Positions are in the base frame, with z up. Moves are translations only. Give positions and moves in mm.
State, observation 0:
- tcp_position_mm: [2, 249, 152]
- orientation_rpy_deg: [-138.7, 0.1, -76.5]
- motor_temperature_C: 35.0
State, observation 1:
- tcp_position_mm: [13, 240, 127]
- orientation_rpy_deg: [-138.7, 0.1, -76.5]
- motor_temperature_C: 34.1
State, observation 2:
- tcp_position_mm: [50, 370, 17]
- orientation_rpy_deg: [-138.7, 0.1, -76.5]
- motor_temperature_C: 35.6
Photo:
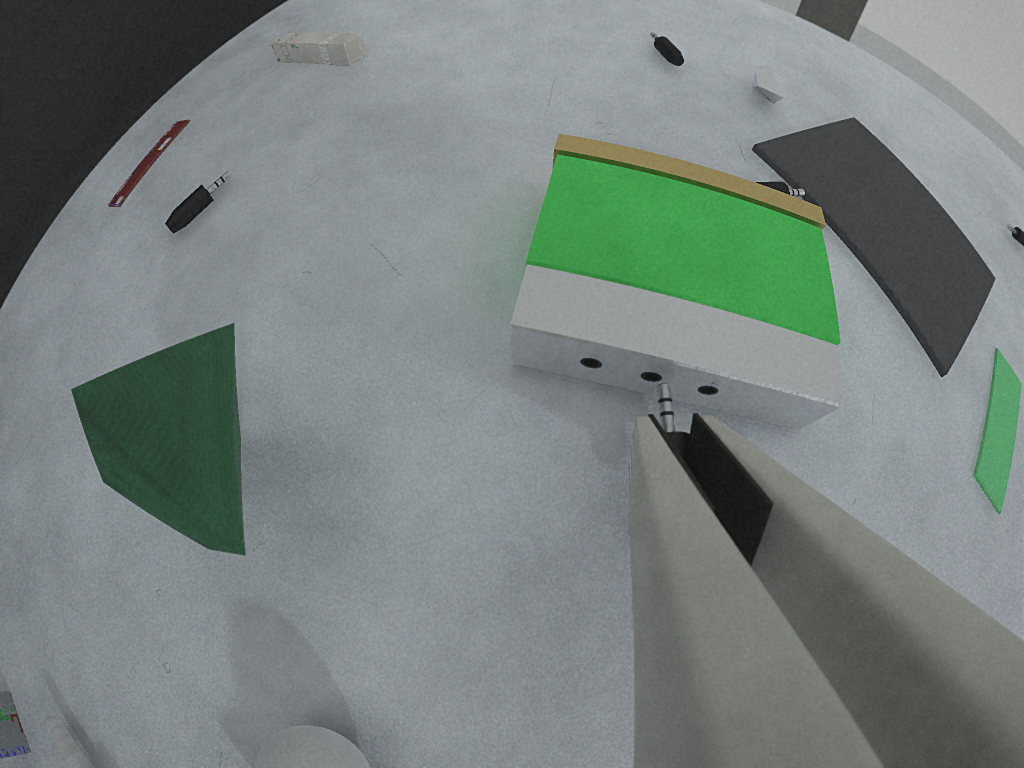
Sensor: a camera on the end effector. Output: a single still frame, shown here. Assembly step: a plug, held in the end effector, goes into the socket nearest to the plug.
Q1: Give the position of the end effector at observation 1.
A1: [13, 240, 127]

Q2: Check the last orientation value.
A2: [-138.7, 0.1, -76.5]

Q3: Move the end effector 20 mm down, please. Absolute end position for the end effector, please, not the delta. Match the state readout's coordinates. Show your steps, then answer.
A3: Now at [50, 370, 17]
Move by [0, 0, -20]
x: 50 + 0 = 50
y: 370 + 0 = 370
z: 17 - 20 = -3
Final answer: [50, 370, -3]
